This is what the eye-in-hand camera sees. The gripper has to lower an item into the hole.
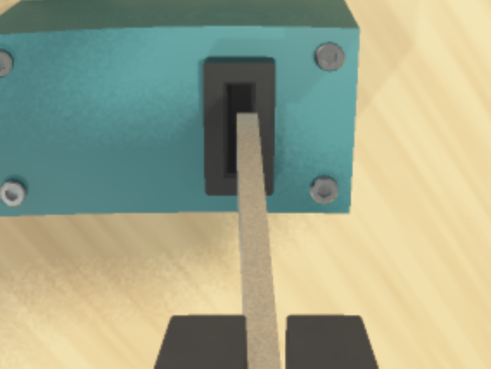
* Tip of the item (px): [247, 156]
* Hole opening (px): [239, 130]
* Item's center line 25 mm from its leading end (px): [251, 229]
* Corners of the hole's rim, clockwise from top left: [226, 85], [251, 85], [251, 174], [227, 174]
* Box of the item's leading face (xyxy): [236, 112, 257, 199]
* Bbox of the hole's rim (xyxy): [226, 85, 251, 174]
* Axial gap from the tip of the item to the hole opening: 14.1 mm
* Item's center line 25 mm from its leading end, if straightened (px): [245, 212]
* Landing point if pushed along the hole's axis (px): [248, 132]
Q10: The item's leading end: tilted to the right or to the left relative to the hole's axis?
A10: Left
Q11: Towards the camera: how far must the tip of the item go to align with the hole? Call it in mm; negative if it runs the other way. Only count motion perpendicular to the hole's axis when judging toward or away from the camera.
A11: 0.2
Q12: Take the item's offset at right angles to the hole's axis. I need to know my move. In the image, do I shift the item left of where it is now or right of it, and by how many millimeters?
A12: Left of it, 1.7 mm
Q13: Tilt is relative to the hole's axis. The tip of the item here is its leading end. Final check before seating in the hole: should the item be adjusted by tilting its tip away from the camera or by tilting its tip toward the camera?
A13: It should be adjusted by tilting its tip 6° away from the camera.
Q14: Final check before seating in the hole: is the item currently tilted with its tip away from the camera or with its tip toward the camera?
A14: It is tilted with its tip 6° toward the camera.
